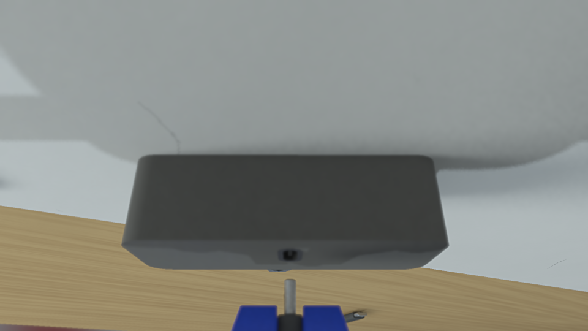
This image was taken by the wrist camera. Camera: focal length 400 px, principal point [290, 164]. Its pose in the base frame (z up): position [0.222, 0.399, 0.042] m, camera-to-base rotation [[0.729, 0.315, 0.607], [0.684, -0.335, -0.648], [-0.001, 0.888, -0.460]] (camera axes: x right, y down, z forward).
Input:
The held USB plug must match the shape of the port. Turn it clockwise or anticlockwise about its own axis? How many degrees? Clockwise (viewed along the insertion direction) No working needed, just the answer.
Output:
0 deg

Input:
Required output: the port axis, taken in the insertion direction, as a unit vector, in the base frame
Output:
[0.00, 0.00, -1.00]

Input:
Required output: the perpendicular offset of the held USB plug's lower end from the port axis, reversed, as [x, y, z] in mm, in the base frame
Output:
[-0.1, 0.1, 0.0]

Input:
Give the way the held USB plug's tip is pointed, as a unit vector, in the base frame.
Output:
[0.00, 0.00, -1.00]

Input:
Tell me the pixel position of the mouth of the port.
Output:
[290, 255]

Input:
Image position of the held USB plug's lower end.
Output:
[290, 282]

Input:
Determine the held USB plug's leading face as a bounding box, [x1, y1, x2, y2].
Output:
[284, 278, 296, 286]

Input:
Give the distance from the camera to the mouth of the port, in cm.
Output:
9.2 cm

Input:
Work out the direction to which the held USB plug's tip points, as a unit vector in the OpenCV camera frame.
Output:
[0.00, -0.89, 0.46]

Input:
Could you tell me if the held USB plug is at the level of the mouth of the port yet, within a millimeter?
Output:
No

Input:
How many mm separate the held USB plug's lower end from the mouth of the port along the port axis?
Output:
5.9 mm

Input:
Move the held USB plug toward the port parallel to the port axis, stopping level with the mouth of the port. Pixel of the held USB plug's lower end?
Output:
[290, 255]

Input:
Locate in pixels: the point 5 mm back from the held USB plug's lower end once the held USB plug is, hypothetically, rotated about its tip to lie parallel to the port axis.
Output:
[290, 306]
